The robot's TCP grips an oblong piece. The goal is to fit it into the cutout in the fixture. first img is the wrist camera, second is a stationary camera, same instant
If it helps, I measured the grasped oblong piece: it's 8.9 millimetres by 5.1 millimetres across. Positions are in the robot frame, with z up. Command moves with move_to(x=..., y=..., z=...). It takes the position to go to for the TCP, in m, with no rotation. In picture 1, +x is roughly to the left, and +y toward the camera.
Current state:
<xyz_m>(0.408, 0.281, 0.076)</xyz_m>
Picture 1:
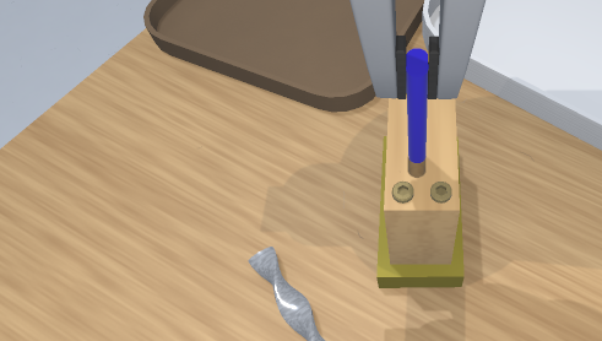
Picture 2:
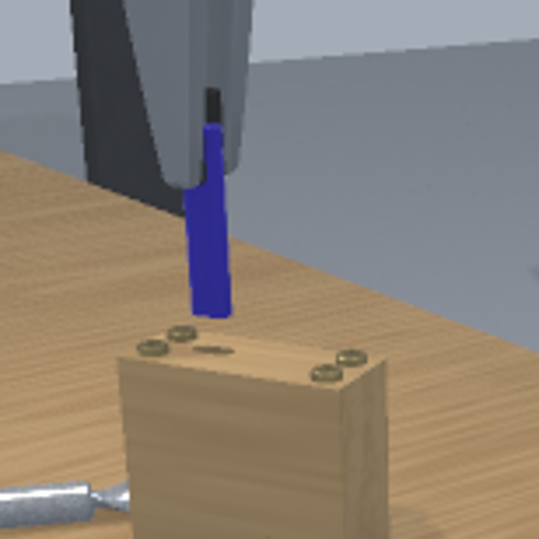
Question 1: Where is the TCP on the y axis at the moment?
0.281
